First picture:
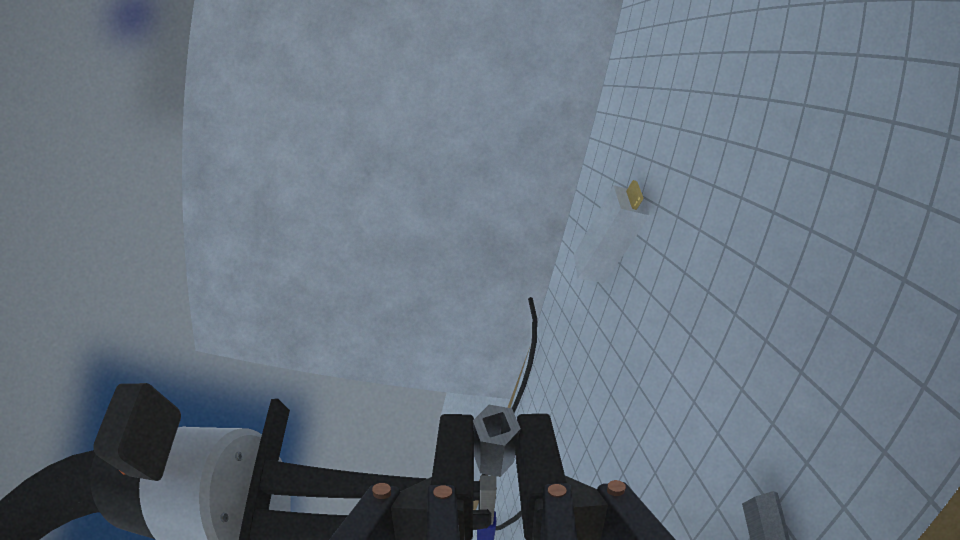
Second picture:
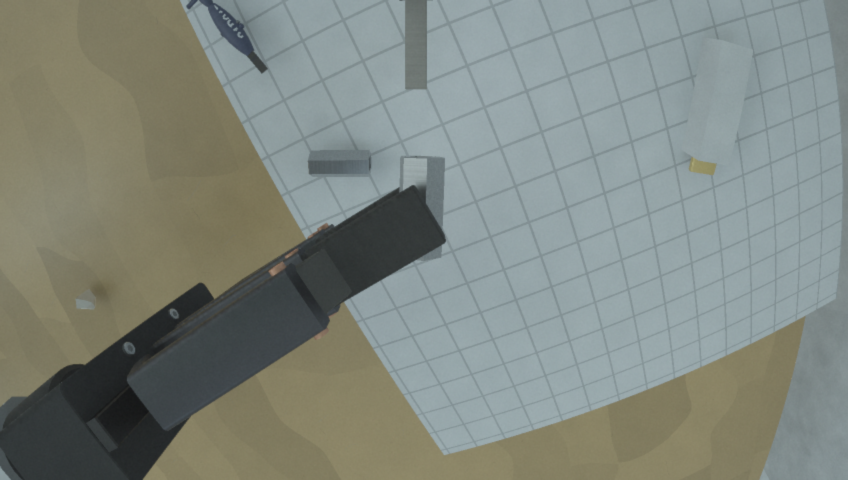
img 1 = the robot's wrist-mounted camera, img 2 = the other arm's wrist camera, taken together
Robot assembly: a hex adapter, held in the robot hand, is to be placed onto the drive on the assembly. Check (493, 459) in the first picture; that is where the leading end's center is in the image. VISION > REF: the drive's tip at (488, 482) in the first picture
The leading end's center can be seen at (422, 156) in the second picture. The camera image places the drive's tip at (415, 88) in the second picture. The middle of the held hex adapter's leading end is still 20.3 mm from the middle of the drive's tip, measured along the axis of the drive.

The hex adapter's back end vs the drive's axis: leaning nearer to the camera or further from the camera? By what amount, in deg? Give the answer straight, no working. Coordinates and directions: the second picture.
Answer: 0 degrees
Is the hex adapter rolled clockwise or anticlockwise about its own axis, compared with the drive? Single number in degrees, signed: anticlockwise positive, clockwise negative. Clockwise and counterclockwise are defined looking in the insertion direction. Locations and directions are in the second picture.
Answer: 19
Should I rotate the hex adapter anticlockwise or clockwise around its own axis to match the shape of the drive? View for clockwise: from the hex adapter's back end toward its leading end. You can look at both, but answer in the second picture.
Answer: clockwise
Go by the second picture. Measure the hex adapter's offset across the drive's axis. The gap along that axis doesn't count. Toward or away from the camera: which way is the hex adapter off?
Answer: Away from the camera
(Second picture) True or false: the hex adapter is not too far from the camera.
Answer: False
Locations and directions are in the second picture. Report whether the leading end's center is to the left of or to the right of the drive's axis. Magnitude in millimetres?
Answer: right, 2 mm
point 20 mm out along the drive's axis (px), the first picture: (489, 464)
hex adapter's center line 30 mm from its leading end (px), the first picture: (496, 425)
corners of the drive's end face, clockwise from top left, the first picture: (480, 475), (496, 475), (496, 490), (480, 490)
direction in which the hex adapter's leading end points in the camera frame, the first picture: [0.00, 0.68, 0.73]
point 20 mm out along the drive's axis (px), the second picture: (416, 155)
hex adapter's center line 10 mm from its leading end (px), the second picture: (421, 189)
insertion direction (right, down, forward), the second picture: [0.00, -0.98, -0.21]
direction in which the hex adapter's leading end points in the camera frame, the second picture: [0.03, -0.98, -0.21]
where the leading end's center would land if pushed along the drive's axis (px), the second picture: (422, 89)
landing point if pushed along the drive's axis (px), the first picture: (492, 478)
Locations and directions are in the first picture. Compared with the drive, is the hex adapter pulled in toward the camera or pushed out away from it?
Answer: Pushed out
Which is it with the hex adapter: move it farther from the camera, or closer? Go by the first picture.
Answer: Move it closer to the camera, 2 mm.
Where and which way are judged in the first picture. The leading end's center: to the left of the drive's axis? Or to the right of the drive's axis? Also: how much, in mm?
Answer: right, 1 mm
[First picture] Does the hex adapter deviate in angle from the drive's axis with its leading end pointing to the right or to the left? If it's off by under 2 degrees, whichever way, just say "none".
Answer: none
